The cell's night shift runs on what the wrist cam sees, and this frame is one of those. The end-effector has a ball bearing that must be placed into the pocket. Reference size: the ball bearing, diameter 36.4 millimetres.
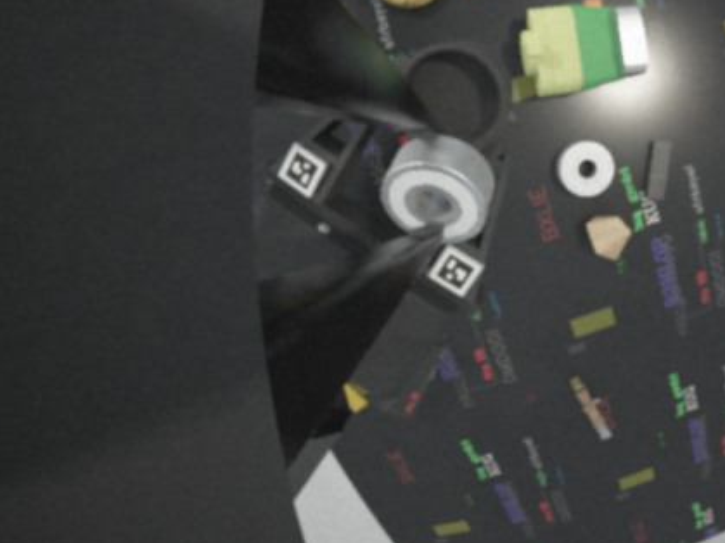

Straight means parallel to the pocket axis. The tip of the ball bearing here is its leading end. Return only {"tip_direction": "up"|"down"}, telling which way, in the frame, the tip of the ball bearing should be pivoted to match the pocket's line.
{"tip_direction": "down"}
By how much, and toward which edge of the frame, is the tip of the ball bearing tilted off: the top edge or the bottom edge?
23° toward the top edge
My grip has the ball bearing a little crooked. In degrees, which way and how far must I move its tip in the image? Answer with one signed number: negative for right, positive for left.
4°
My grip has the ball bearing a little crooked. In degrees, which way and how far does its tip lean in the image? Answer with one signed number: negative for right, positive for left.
-4°
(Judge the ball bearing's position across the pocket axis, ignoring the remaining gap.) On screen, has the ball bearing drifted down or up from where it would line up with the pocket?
Down
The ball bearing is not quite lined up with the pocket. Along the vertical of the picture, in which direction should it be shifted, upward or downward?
Upward
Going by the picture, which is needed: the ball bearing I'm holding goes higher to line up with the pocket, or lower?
higher
